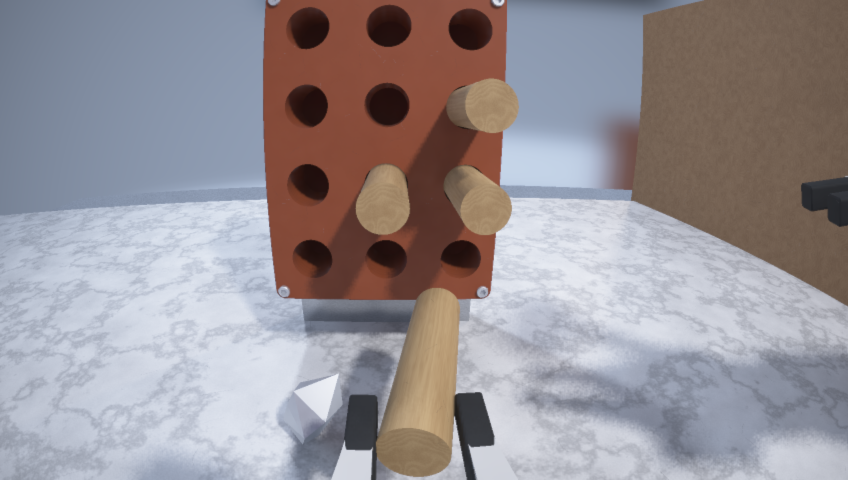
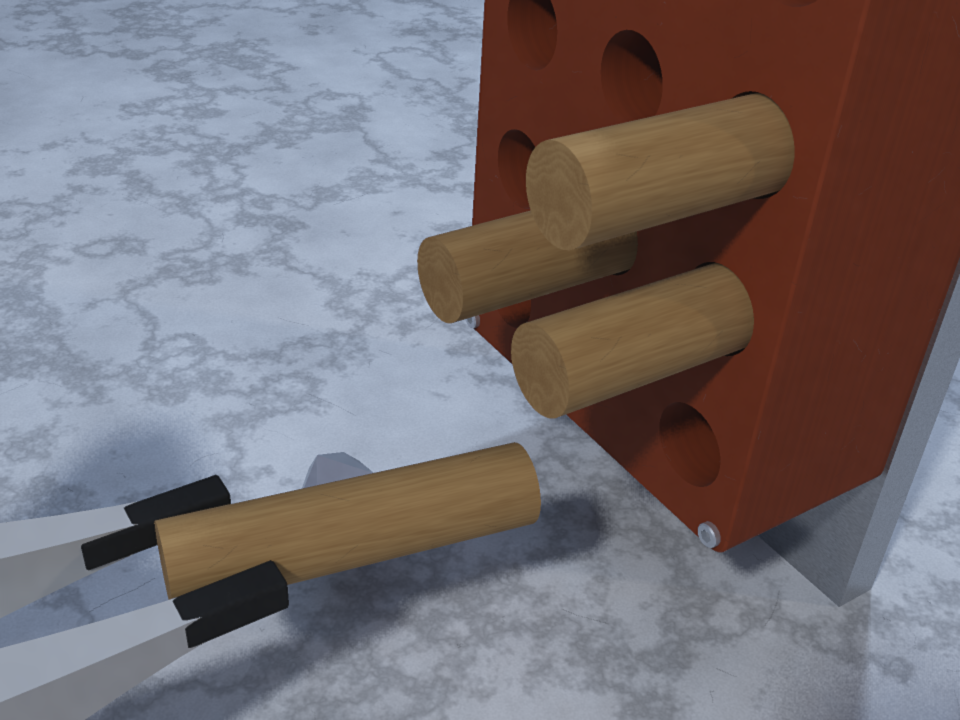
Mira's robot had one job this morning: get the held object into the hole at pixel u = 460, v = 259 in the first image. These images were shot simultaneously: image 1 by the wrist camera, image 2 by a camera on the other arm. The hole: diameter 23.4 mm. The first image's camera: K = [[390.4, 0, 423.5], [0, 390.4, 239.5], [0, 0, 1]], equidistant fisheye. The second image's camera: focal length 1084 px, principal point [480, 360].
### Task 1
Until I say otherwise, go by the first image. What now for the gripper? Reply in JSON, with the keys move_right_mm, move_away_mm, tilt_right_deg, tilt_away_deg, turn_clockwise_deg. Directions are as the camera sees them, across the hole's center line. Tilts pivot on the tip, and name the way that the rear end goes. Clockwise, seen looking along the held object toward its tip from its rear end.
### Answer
{"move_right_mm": 19.2, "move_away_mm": -3.3, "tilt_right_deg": 9, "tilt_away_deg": 4, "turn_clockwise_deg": 0}
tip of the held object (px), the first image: [437, 308]
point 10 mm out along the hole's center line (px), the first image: [463, 266]
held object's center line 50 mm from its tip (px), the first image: [427, 370]
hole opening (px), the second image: [688, 444]
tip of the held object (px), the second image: [522, 483]
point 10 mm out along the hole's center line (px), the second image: [659, 456]
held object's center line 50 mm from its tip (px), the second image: [336, 526]
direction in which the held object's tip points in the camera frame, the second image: [0.92, -0.17, 0.35]
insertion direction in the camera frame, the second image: [0.84, -0.28, 0.46]
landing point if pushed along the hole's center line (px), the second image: [642, 435]
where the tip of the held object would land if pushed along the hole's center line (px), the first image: [430, 274]
